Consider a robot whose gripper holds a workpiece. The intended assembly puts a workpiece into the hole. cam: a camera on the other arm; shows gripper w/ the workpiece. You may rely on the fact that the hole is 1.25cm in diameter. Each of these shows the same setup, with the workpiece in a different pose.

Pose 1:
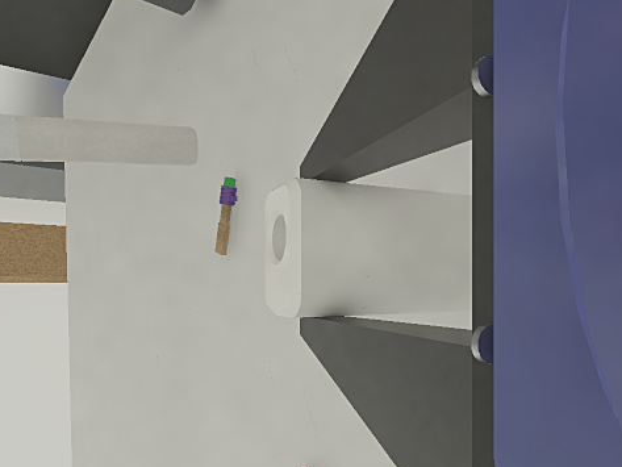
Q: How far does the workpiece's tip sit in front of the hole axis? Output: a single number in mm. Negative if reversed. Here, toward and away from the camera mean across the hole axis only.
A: -7.8
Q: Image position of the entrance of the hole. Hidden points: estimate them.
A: (276, 237)
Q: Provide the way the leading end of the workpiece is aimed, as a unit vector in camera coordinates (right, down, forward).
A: [0.89, -0.07, 0.44]

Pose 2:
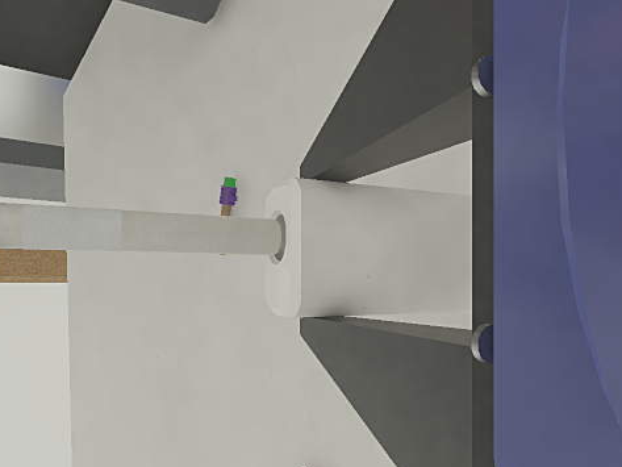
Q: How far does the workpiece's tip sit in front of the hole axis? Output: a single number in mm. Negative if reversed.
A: 0.0
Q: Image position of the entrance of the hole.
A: (276, 237)
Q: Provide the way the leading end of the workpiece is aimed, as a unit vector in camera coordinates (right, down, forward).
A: [0.90, 0.00, 0.43]

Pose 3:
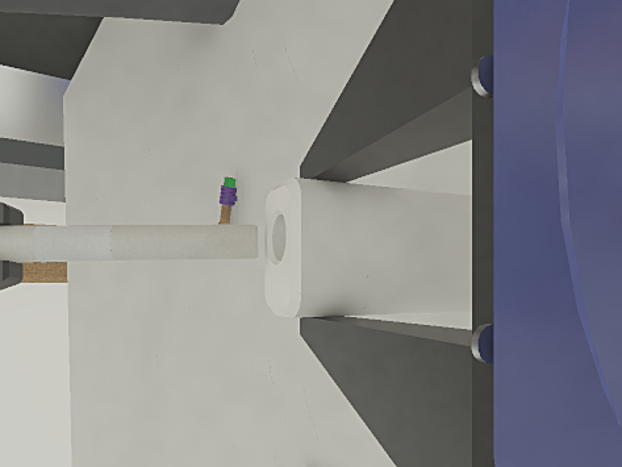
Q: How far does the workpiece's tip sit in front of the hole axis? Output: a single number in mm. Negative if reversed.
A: -9.2
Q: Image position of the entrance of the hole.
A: (276, 237)
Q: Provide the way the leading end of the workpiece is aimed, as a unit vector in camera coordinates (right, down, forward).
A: [0.99, -0.02, 0.12]

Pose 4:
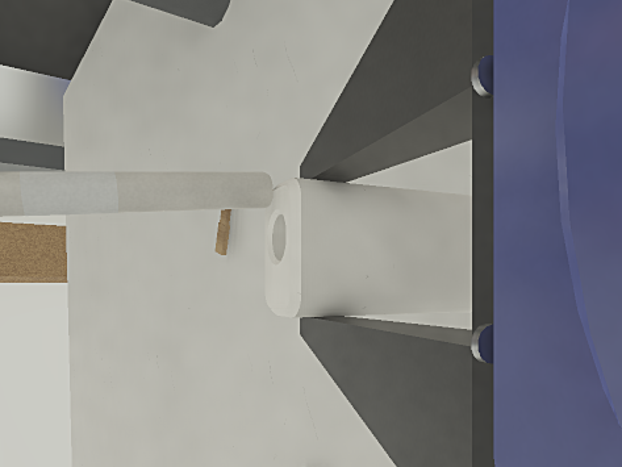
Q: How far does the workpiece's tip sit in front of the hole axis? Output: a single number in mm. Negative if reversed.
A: -5.9
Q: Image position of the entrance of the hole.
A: (276, 237)
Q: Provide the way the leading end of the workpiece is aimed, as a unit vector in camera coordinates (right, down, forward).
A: [0.89, -0.10, 0.44]

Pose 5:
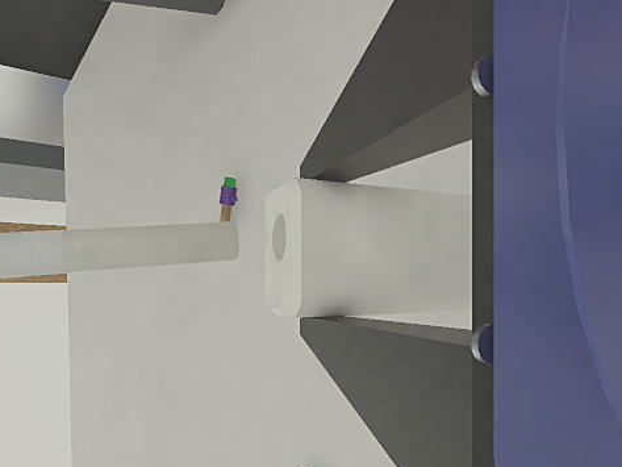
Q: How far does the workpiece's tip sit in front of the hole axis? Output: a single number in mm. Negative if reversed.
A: 3.5
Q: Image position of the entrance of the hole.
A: (276, 237)
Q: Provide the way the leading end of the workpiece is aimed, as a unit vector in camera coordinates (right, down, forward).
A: [0.94, -0.09, 0.32]
